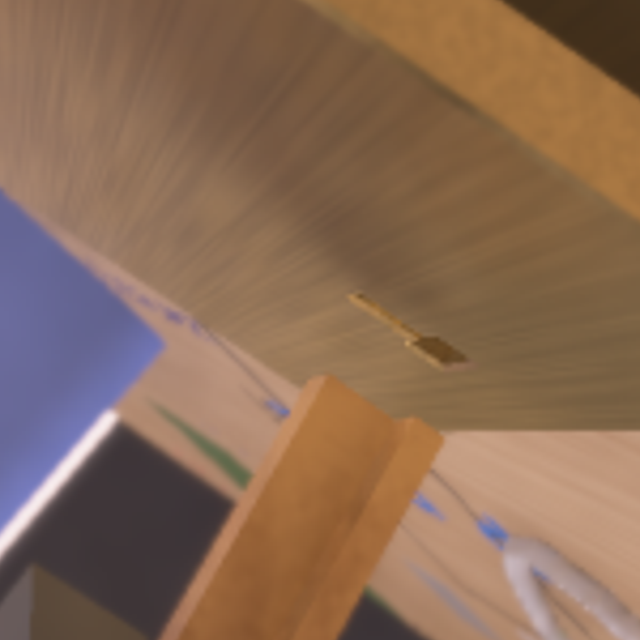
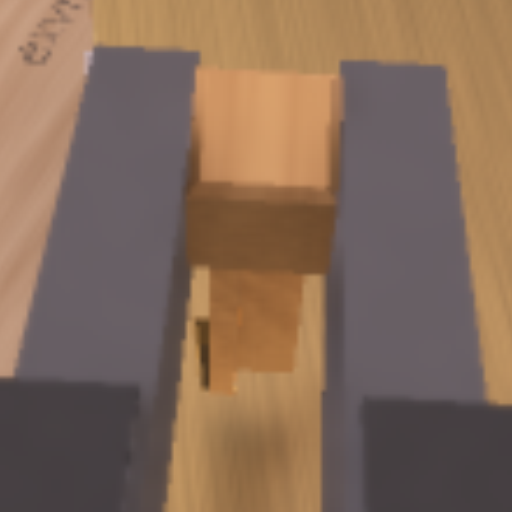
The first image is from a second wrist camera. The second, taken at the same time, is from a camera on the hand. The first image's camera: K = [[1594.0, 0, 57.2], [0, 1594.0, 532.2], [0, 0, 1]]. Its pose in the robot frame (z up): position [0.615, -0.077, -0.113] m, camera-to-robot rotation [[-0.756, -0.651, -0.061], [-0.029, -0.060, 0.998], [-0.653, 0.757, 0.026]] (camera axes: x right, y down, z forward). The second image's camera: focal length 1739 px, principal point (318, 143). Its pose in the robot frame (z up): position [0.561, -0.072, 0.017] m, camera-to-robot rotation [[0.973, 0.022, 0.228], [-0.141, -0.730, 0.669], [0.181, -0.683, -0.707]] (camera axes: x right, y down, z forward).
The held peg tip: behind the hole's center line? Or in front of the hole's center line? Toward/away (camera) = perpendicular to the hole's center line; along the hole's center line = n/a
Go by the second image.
In front

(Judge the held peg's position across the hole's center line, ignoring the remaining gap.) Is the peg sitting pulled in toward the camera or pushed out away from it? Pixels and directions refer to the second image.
Pulled in toward the camera, 6.3 mm.

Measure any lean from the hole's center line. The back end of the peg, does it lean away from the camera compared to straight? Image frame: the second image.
No

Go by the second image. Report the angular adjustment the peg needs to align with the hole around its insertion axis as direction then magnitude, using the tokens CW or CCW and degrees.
CCW 9

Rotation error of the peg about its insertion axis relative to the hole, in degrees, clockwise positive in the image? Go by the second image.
+9
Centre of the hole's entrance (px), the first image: (407, 332)
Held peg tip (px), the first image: (367, 411)
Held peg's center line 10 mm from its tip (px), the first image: (300, 529)
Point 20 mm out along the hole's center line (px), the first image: (258, 553)
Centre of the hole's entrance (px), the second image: (241, 349)
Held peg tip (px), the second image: (253, 356)
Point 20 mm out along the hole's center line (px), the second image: (246, 235)
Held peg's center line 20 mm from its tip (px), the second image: (257, 277)
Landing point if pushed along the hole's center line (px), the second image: (250, 396)
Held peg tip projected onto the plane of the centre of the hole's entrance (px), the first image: (425, 324)
